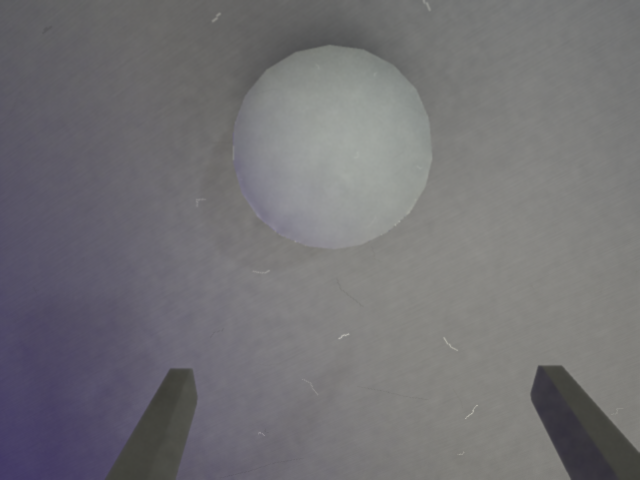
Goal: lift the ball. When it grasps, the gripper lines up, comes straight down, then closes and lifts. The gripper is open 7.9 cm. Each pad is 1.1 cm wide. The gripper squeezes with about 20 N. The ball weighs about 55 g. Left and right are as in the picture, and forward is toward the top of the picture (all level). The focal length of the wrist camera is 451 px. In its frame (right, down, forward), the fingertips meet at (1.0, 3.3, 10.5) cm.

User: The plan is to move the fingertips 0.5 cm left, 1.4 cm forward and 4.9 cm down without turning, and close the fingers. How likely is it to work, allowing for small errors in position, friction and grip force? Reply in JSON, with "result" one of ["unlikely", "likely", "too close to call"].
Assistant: {"result": "unlikely"}

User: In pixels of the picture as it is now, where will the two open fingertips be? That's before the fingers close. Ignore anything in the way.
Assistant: (210, 235) and (460, 233)

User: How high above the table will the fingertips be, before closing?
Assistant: 2.8 cm

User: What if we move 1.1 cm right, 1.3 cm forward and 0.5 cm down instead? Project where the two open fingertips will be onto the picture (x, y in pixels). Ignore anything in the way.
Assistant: (239, 322) and (582, 319)

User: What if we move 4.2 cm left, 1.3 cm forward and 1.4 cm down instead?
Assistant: (30, 304) and (350, 301)

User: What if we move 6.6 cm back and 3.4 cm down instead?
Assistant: (240, 447) and (455, 445)
